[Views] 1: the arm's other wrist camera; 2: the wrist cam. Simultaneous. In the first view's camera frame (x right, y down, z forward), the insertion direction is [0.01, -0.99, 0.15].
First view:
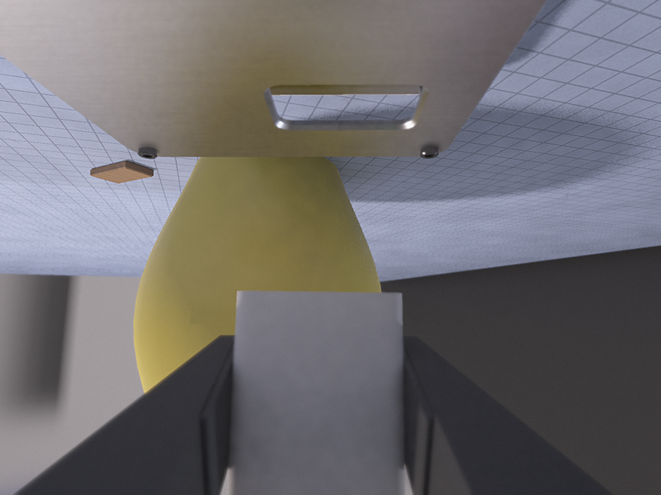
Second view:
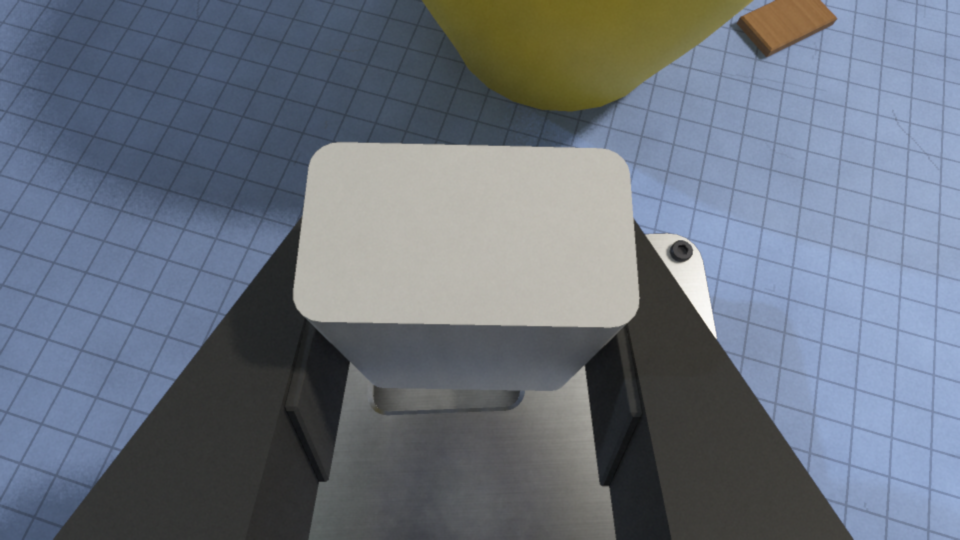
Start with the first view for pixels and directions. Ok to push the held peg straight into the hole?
No. Twist the held peg 3° counterclockwise, as seen from its rear end. Shift the held peg 5.3 mm right and 3.6 mm to the far side. Then guide it straight in.
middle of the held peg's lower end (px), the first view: (319, 294)
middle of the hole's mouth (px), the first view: (345, 109)
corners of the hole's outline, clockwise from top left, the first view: (265, 87), (427, 86), (411, 128), (279, 128)
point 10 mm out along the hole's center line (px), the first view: (345, 150)
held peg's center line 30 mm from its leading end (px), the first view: (317, 446)
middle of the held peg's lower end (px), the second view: (468, 331)
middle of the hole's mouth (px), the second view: (445, 363)
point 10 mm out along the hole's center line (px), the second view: (444, 354)
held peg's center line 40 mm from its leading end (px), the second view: (468, 235)
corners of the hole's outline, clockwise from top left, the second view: (373, 322), (516, 318), (521, 405), (371, 411)
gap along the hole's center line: 42.9 mm
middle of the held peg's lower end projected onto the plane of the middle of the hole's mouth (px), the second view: (469, 378)
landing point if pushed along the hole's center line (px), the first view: (322, 102)
